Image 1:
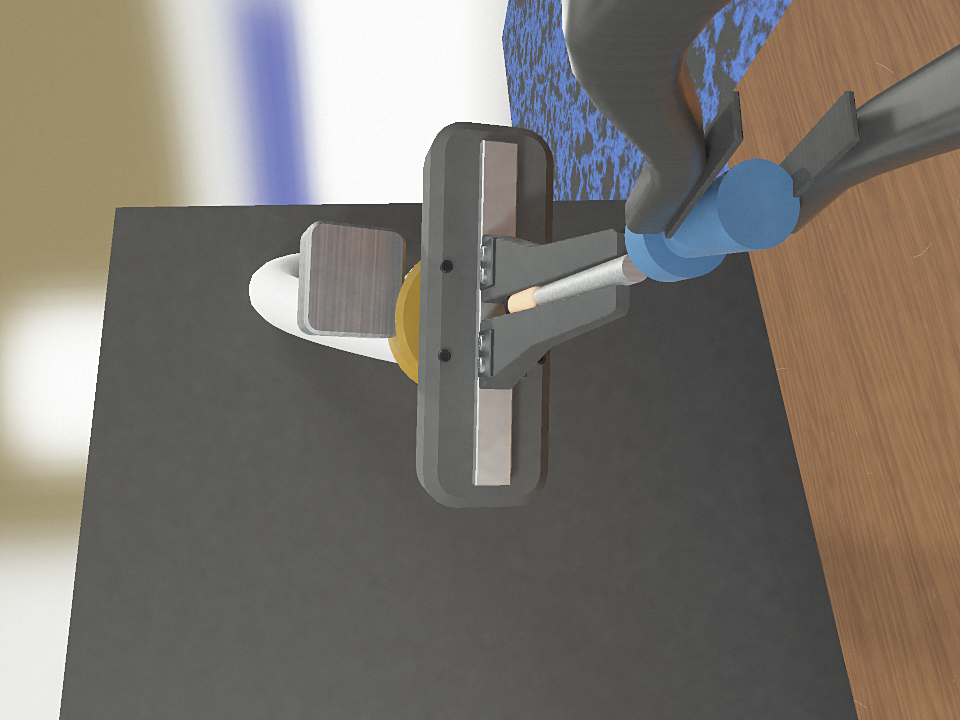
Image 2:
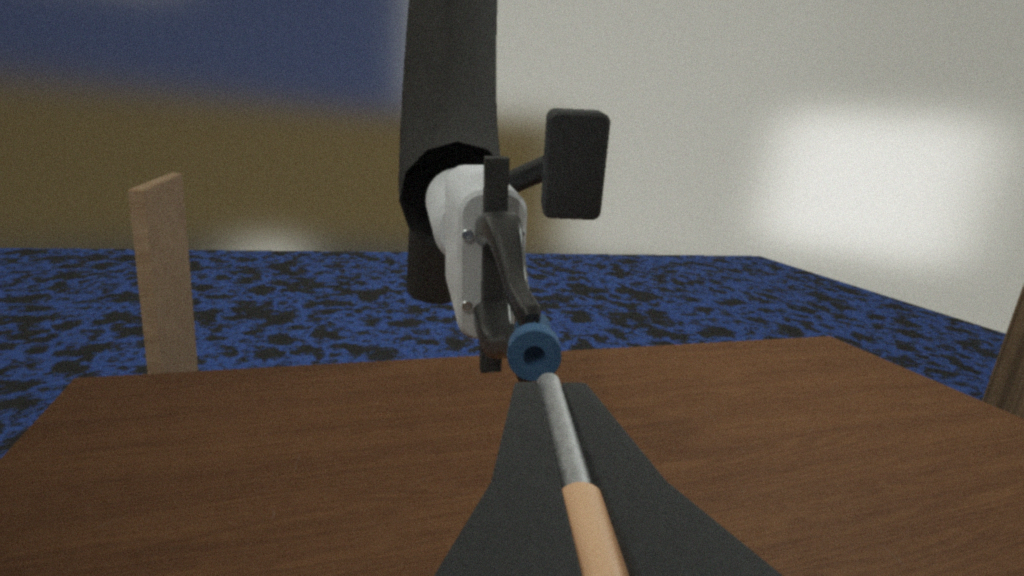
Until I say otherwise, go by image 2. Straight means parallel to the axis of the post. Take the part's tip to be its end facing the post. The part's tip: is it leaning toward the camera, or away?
away
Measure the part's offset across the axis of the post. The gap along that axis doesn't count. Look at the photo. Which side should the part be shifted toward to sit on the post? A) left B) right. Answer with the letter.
B
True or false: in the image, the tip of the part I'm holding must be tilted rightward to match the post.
True
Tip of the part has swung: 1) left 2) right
1
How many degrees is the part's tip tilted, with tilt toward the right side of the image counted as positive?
-3°
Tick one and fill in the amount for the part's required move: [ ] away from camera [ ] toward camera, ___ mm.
Away from camera, 3.3 mm
